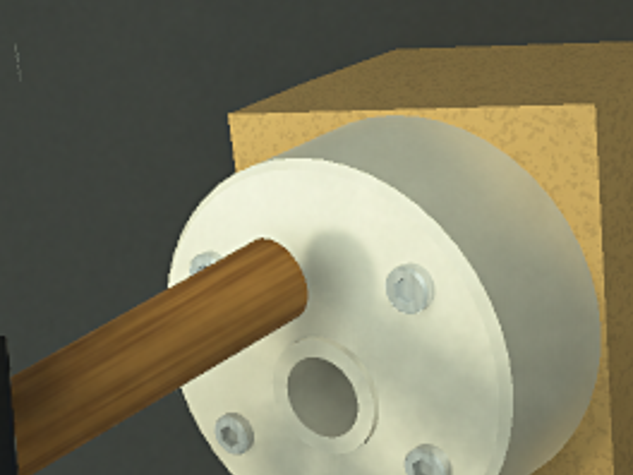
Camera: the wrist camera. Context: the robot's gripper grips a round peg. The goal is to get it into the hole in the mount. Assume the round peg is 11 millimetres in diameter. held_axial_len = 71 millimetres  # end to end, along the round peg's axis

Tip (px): x=275, y=279
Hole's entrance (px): x=321, y=397
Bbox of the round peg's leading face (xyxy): [244, 238, 307, 319]
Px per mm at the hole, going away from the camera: 5.5
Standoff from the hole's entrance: 10.6 mm
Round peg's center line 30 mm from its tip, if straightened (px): x=108, y=364
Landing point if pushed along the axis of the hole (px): x=327, y=252
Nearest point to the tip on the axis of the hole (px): x=272, y=427
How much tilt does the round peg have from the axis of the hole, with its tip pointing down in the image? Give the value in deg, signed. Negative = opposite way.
-1.8
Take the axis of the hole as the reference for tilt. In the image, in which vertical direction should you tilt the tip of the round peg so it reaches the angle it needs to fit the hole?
Down
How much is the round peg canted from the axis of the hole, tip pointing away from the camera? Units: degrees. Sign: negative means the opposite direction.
-11.1
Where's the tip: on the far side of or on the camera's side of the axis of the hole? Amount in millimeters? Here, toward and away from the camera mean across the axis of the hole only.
Camera's side, 13.1 mm
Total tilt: 11.3°
